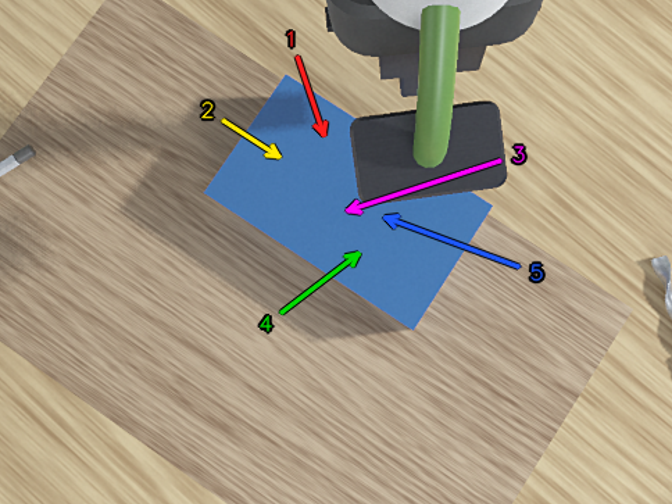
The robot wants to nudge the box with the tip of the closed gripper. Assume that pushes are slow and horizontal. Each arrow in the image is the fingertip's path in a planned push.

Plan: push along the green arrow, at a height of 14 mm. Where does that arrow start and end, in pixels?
From (281, 312) to (358, 254)

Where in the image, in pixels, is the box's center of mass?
(350, 205)

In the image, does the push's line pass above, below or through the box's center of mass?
Below it

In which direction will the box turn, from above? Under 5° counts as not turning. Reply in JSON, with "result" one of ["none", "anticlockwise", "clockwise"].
{"result": "anticlockwise"}
